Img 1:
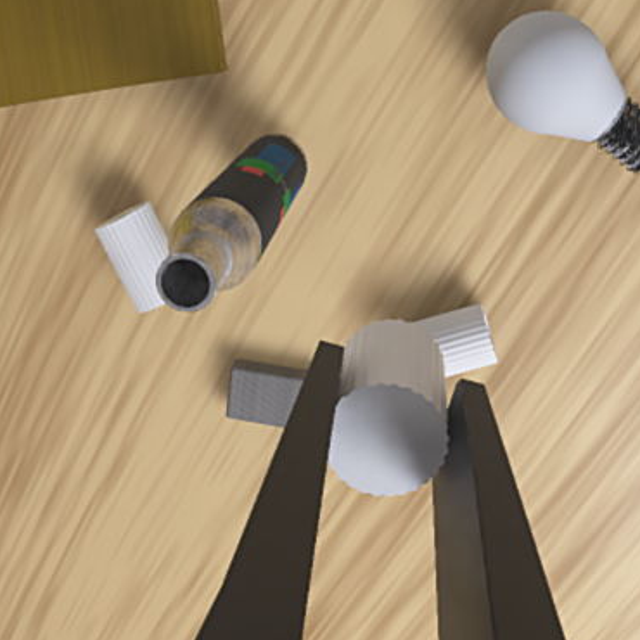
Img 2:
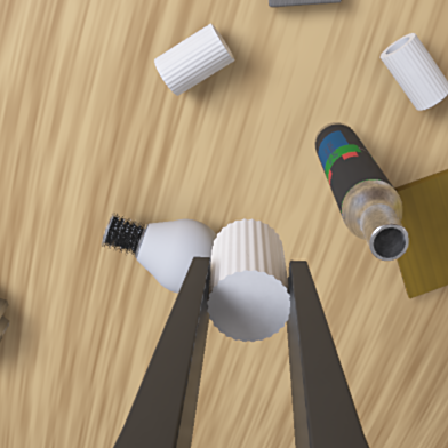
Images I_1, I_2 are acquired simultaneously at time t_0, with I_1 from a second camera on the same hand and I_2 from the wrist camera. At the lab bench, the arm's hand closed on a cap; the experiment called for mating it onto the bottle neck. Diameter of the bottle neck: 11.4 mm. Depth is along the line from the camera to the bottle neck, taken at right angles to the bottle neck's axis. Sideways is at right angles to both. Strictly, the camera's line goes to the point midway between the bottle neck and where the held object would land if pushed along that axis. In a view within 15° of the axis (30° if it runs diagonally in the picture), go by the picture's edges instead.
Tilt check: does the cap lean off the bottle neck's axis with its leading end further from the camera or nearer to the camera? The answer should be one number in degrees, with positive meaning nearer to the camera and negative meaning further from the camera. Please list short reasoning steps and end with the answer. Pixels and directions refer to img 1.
If it were straight, the cap would be seen about 23° from end-on
It's seen about 22° from end-on
Its tail end leans 23 - 22 = 1° nearer to the camera, so its leading end points further from the camera
So: -1
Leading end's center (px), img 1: [391, 369]
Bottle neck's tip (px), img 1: [185, 283]
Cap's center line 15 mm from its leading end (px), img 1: [388, 404]
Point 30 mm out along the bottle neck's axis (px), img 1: [139, 344]
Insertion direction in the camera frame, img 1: [0.02, -0.30, 0.95]
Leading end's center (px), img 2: [247, 251]
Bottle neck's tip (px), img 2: [389, 242]
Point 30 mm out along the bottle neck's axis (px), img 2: [415, 293]
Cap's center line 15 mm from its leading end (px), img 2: [248, 279]
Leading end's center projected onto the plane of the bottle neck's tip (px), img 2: [247, 236]
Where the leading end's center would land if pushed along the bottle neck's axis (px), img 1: [393, 347]

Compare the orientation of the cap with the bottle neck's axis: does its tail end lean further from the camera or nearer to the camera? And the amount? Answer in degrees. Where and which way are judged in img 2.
1° further
